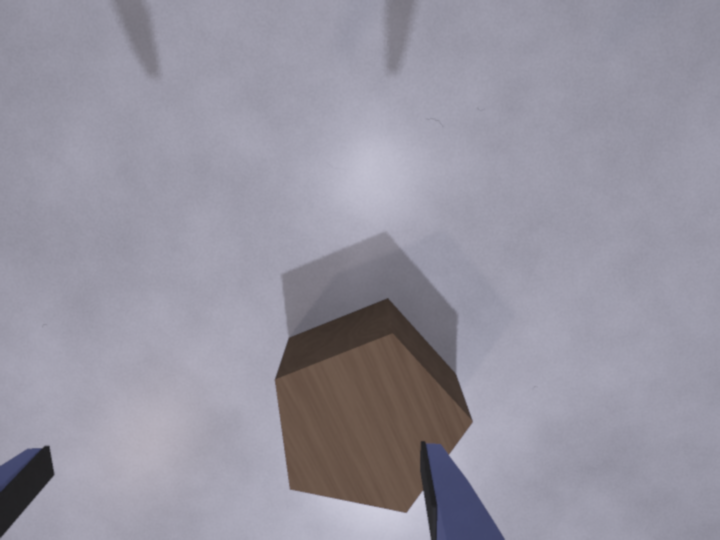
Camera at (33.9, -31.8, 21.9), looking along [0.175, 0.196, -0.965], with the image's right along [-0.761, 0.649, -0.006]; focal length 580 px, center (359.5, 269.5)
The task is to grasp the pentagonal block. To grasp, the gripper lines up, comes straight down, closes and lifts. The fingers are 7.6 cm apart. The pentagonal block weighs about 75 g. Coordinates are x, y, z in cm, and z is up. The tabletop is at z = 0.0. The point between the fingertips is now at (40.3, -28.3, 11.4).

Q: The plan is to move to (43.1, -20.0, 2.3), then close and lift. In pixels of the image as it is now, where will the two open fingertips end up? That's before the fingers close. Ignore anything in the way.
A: (282, 507) and (475, 505)

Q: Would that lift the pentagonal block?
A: No

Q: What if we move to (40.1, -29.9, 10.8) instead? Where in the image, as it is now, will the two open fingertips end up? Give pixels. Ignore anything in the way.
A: (16, 387) and (376, 382)

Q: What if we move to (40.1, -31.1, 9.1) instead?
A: (19, 315) and (342, 311)

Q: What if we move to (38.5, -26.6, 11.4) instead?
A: (175, 462) and (543, 459)

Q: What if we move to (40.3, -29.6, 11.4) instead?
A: (2, 415) and (377, 410)

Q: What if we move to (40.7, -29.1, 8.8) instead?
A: (73, 385) and (379, 382)

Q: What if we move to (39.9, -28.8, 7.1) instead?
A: (129, 347) and (404, 343)
